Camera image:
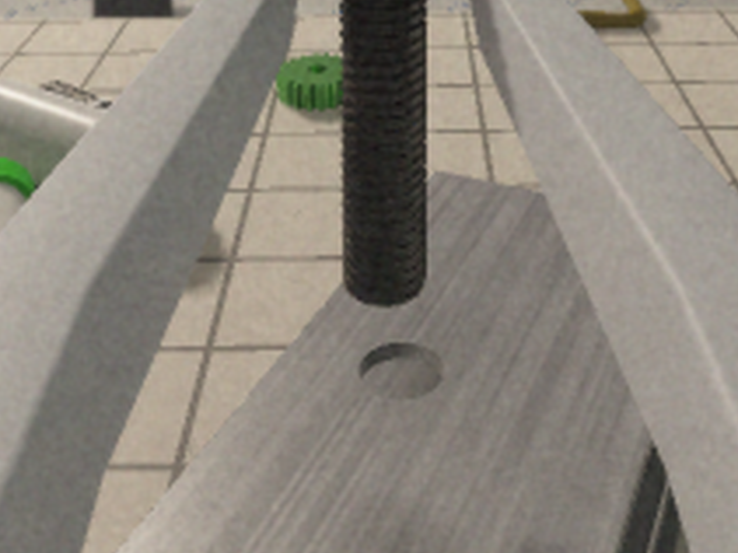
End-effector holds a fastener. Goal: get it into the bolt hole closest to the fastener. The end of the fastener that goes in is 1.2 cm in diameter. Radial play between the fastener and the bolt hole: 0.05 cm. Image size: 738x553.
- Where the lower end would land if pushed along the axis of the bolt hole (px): (387, 413)
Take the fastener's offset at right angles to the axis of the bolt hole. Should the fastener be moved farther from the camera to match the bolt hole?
Yes
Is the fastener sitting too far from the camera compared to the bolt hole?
No
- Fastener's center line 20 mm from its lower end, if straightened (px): (381, 145)
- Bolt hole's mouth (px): (401, 369)
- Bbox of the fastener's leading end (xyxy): [343, 255, 425, 309]
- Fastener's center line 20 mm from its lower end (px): (384, 150)
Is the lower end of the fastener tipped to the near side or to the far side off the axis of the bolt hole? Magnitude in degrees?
4° to the far side
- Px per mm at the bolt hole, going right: 6.6
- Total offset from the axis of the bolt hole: 9.5 mm
